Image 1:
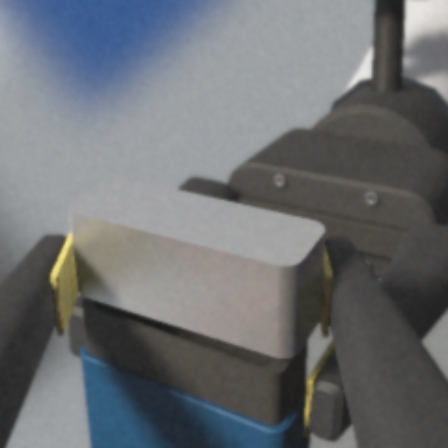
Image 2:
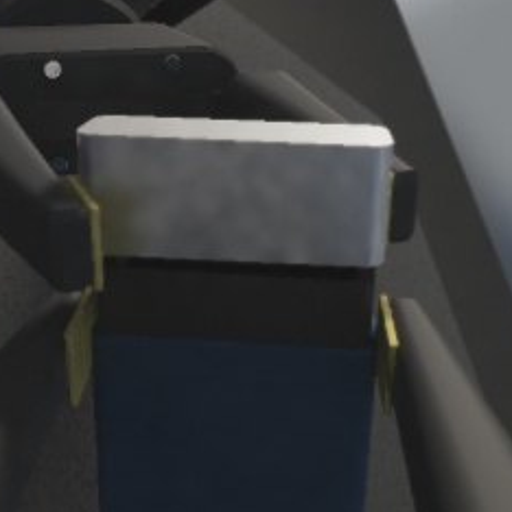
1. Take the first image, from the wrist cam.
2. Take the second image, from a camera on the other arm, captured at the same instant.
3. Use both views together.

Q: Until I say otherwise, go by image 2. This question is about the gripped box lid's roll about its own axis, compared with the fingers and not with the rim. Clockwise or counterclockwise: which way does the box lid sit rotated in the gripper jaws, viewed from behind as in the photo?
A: Clockwise

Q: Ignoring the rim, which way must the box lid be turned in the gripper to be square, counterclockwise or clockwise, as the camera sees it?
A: It must be turned counterclockwise in the gripper.

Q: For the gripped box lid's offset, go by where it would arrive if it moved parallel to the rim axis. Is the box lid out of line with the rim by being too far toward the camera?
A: Yes

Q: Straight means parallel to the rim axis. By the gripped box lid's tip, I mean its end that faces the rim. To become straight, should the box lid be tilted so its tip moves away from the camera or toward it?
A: It should be tilted so its tip moves away from the camera.

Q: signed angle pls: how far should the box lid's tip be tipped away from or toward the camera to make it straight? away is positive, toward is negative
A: +2°

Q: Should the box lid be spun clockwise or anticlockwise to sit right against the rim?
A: clockwise

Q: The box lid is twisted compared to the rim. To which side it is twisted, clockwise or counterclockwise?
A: Counterclockwise

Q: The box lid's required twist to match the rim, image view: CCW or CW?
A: CW

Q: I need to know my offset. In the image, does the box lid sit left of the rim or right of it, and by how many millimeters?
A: Left of it, 0.7 mm

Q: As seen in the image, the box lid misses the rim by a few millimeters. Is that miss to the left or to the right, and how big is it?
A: To the left, 0.7 mm

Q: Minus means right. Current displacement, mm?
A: 0.7 mm
